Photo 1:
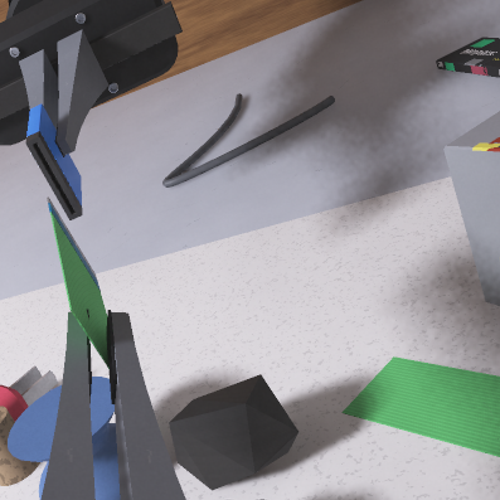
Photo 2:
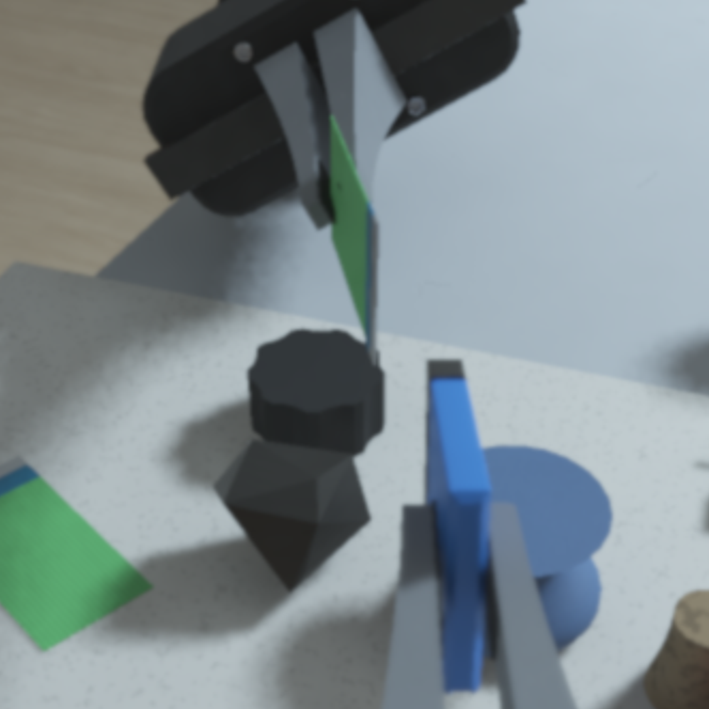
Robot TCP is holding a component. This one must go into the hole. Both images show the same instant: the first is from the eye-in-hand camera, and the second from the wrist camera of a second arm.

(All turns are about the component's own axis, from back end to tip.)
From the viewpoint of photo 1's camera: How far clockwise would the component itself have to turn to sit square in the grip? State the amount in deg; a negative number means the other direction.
30
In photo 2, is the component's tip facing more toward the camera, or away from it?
toward
